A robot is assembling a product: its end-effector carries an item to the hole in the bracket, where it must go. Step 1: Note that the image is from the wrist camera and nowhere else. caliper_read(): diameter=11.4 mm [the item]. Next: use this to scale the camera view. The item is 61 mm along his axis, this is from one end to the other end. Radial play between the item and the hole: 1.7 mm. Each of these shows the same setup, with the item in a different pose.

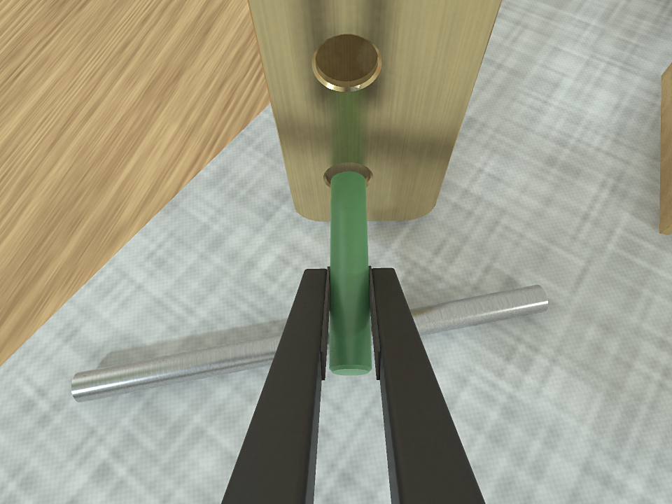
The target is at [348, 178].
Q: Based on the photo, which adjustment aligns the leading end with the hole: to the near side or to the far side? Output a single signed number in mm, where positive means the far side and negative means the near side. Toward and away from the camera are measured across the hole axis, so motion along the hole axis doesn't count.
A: 0.0
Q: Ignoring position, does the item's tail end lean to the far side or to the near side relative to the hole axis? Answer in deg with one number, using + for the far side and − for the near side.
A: 0
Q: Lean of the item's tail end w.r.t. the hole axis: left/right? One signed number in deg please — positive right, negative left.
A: 0

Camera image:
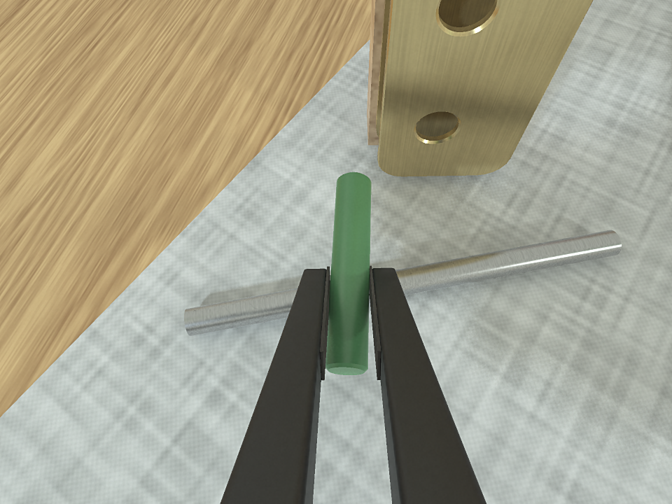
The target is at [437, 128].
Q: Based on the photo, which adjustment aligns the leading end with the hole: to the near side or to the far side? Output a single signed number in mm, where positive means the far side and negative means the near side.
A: 5.6
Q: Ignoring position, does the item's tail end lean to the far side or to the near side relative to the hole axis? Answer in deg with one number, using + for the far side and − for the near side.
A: -2
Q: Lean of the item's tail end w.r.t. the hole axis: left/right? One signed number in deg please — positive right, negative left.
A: -3

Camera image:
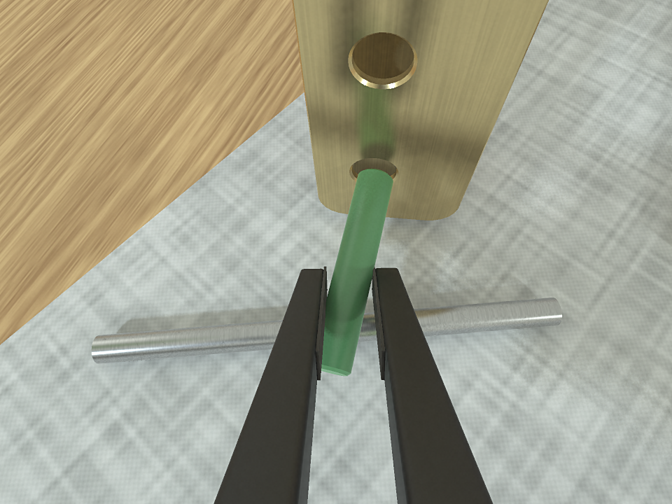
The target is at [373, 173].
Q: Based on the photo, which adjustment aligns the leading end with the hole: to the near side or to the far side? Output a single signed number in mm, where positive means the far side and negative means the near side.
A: 4.0
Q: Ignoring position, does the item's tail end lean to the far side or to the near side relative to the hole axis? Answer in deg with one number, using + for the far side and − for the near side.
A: 4
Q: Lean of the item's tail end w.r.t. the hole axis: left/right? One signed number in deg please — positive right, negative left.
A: -7

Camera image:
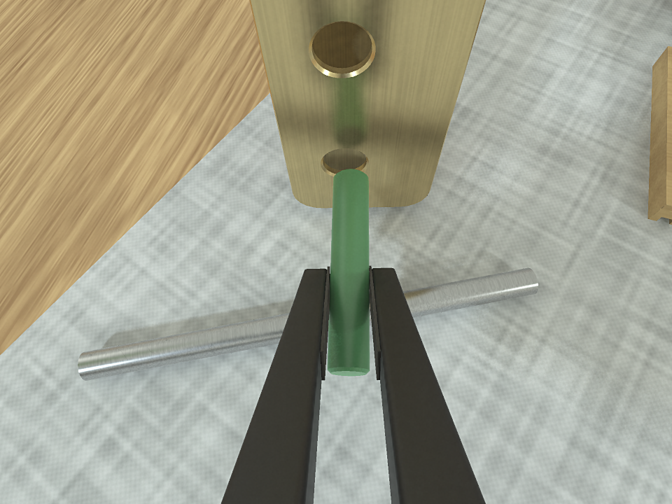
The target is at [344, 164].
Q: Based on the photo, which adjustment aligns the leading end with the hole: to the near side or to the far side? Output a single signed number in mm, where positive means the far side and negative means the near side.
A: 3.3
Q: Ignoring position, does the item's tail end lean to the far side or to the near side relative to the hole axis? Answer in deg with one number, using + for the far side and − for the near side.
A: 2
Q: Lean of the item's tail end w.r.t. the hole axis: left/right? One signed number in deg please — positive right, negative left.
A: -1
